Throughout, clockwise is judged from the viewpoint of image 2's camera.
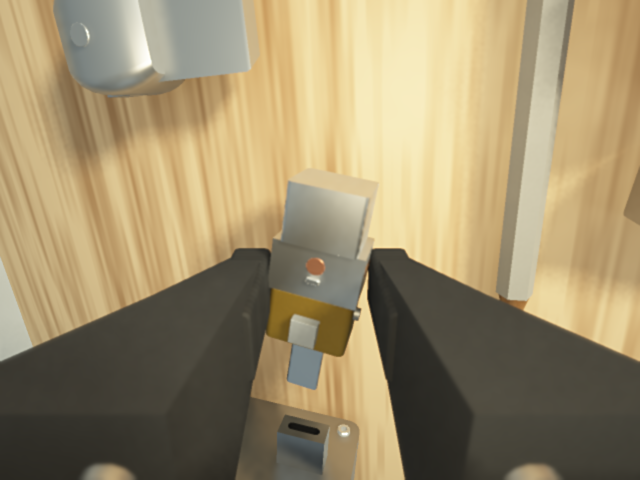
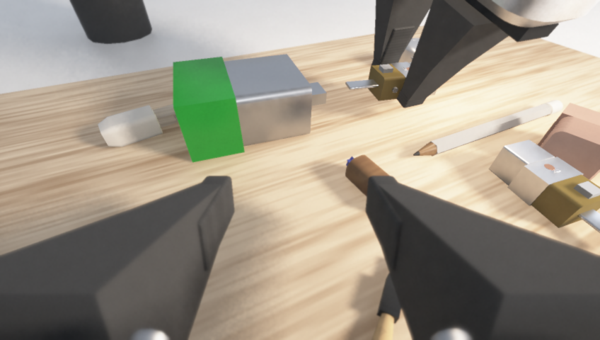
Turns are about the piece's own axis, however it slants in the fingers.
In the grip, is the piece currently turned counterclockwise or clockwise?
Counterclockwise
